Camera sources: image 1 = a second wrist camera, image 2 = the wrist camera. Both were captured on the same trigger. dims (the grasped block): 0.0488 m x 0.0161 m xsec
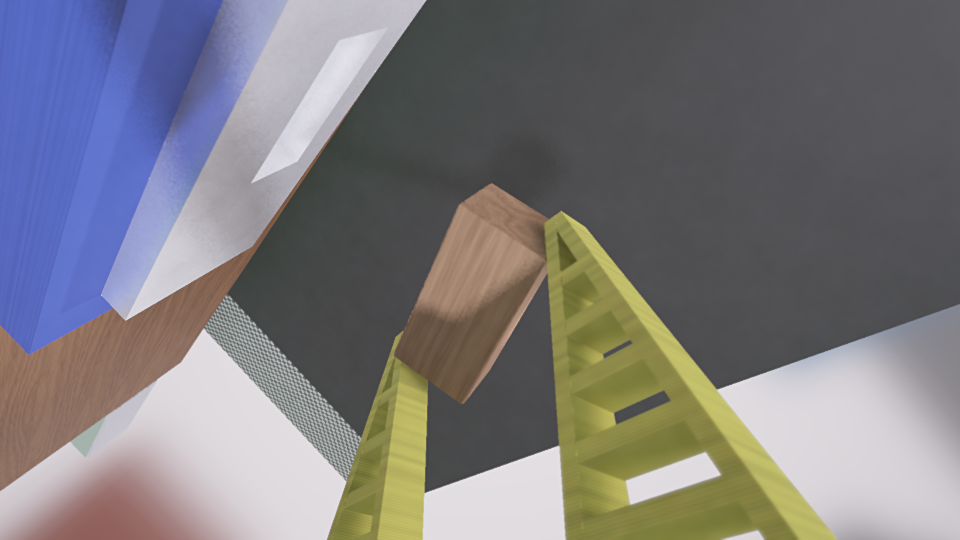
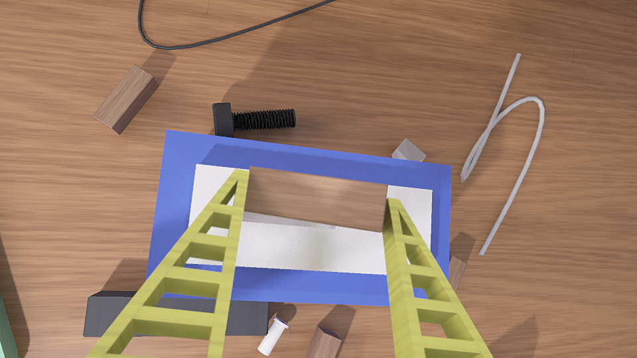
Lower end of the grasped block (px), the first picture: [438, 273]
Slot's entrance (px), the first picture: [314, 110]
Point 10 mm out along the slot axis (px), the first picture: [343, 143]
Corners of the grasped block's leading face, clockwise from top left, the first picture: [458, 204], [488, 184], [423, 324], [393, 353]
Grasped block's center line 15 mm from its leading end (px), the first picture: [489, 306]
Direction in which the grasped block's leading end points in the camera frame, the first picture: [-0.82, -0.54, 0.17]
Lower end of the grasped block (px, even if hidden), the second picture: [321, 203]
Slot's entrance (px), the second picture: [290, 208]
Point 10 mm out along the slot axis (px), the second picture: [293, 207]
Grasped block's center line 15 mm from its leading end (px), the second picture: [316, 199]
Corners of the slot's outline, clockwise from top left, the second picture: [243, 187], [337, 197], [335, 229], [239, 221]
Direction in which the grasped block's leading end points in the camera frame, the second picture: [0.13, 0.14, 0.98]
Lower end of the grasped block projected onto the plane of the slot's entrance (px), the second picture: [299, 209]
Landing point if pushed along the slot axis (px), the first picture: [306, 124]
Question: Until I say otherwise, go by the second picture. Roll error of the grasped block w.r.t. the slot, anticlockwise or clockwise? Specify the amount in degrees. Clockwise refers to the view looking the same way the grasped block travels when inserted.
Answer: 4° clockwise
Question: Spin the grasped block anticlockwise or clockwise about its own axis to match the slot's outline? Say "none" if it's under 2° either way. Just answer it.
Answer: Anticlockwise
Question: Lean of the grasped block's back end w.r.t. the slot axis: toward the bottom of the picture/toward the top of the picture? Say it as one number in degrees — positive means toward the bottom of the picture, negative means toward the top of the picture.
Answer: -1
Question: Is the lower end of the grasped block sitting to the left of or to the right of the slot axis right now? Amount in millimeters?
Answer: 4.9 mm right
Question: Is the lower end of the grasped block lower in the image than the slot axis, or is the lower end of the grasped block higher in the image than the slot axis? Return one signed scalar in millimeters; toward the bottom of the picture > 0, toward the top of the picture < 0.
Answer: 0.3
